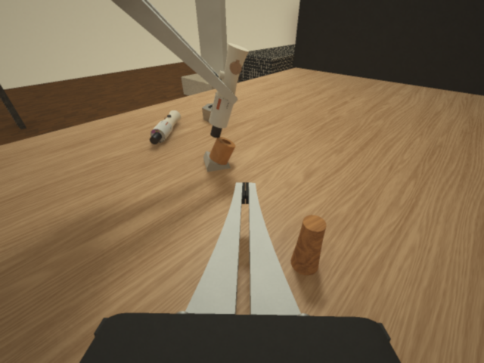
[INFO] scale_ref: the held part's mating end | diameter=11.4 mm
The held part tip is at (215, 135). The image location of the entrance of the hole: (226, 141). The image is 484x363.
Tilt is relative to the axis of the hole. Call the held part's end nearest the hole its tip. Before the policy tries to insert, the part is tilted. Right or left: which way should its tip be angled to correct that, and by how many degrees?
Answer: Left, 8 degrees
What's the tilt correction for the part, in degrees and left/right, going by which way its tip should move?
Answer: 8° left
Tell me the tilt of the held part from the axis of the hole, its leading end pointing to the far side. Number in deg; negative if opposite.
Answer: 9
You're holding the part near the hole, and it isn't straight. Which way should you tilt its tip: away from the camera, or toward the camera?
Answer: toward
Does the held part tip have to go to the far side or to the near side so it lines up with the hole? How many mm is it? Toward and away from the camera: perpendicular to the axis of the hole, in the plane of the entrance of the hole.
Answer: Hard to tell from this view: probably between 1.0 mm to the near side and 14.0 mm to the far side. I'd look again from closer, or from another side.
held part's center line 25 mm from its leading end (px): (220, 114)
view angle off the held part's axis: 64 degrees
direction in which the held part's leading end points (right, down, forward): [-0.31, 0.75, 0.58]
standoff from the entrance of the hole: 1.3 mm
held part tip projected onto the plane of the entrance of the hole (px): (214, 136)
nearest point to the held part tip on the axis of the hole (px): (227, 140)
